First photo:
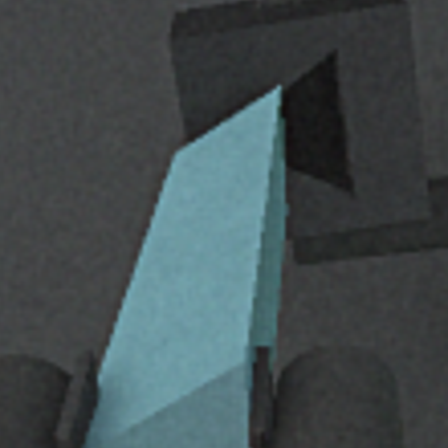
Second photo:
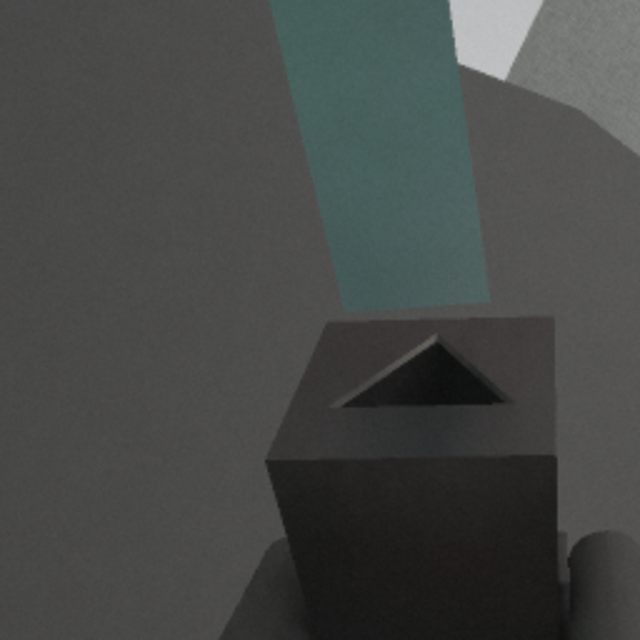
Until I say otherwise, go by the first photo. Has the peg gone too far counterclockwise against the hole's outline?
No

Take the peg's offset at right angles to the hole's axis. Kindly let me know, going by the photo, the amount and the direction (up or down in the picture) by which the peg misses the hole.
Down, 1.5 mm

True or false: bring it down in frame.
False

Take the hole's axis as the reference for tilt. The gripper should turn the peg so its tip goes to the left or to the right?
So the tip goes to the left.

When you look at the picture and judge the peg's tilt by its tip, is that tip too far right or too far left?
The tip is too far right.

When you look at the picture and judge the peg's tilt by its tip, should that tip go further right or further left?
The tip should go further left.

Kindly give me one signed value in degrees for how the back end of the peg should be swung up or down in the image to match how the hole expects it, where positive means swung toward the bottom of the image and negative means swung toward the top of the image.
-5°

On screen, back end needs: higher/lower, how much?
Higher, 5°

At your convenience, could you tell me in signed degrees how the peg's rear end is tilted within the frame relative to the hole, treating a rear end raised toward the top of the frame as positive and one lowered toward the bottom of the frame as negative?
-5°

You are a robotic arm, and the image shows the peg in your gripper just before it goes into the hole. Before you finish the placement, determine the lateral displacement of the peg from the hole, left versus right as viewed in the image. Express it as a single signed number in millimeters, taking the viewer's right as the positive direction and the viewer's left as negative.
-8.6 mm
